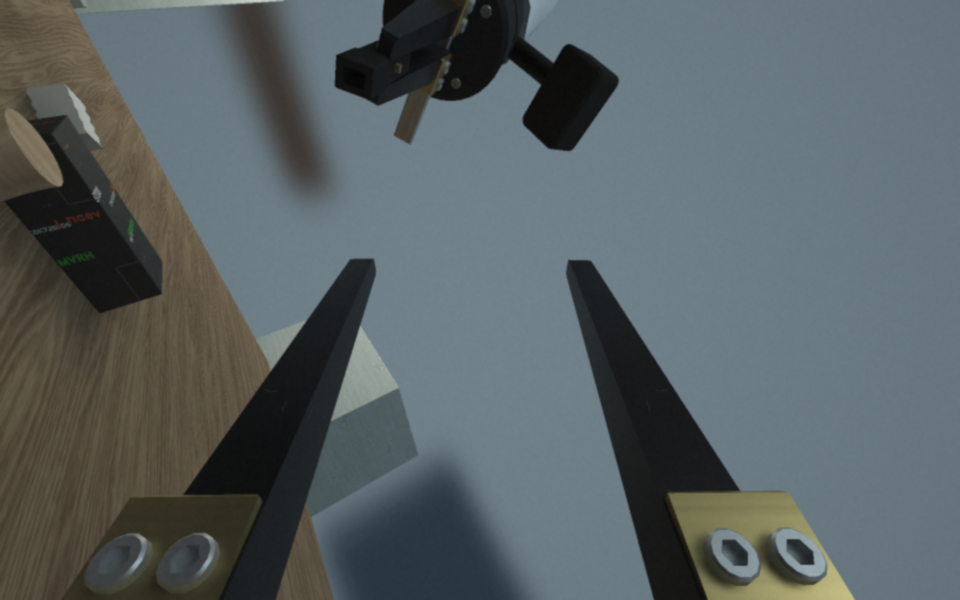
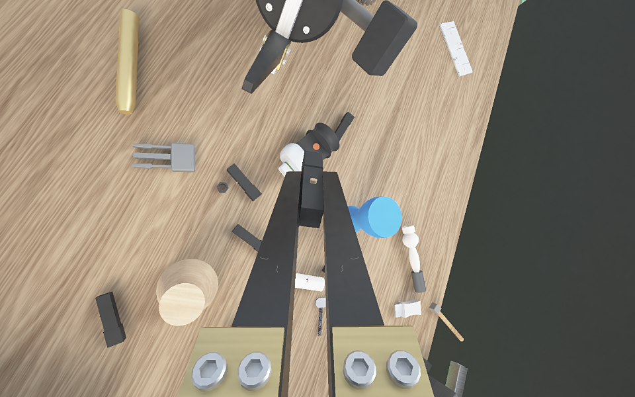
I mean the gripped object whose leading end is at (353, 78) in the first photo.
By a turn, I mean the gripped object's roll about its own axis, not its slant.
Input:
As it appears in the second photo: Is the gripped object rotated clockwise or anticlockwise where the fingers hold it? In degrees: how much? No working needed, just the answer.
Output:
Clockwise, 10°
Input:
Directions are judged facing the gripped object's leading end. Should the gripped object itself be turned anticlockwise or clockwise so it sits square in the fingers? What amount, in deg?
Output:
Clockwise, 10°
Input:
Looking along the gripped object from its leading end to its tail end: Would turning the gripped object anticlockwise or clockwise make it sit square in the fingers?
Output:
Clockwise
